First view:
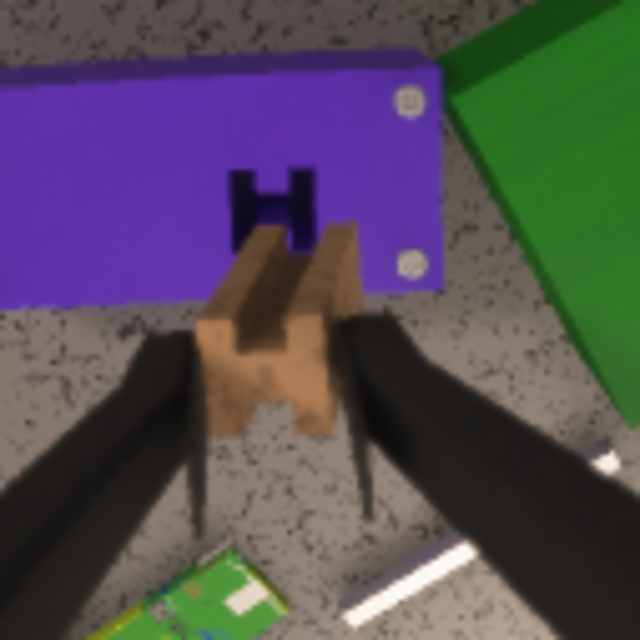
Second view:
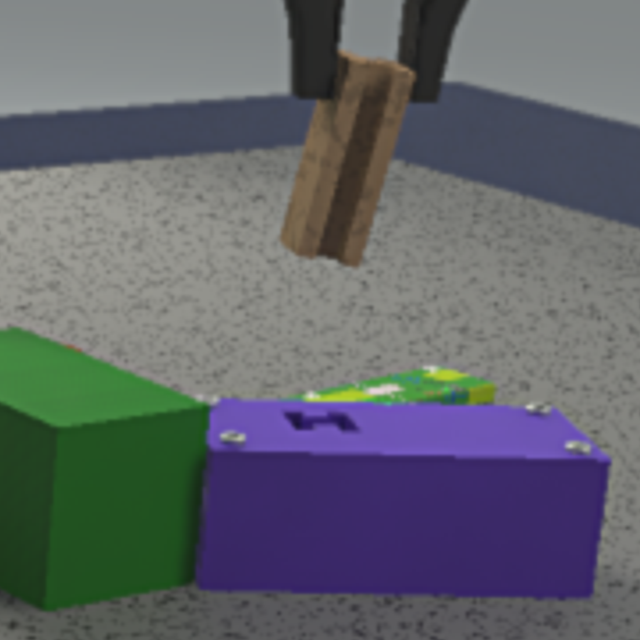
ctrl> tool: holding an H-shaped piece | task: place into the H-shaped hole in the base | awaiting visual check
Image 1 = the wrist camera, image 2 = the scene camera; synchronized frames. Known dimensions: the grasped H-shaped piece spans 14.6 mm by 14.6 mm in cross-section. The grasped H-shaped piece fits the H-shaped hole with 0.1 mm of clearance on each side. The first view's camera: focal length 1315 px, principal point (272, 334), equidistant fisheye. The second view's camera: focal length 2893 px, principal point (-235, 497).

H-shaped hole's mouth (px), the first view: (273, 210)
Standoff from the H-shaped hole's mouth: 38.1 mm
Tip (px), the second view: (318, 254)
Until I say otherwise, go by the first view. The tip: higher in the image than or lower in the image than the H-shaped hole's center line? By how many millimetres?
Lower, 0.1 mm
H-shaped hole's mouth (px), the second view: (321, 420)
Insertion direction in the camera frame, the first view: [-0.02, -0.32, 0.95]
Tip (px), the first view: (311, 271)
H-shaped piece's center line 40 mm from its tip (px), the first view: (269, 366)
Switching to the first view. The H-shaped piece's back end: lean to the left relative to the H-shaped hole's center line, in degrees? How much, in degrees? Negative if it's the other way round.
10.0
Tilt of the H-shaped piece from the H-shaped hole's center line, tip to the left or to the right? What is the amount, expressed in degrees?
Right, 10.0 degrees
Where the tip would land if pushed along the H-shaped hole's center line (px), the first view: (300, 211)
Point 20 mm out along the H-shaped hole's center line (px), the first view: (276, 239)
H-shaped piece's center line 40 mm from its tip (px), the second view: (368, 77)
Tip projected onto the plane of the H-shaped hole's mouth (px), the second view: (301, 420)
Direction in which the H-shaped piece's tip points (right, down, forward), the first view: [0.15, -0.33, 0.93]
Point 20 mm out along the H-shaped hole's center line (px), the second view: (330, 334)
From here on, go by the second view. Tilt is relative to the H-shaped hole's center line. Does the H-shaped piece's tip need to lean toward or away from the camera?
It needs to lean away from the camera.
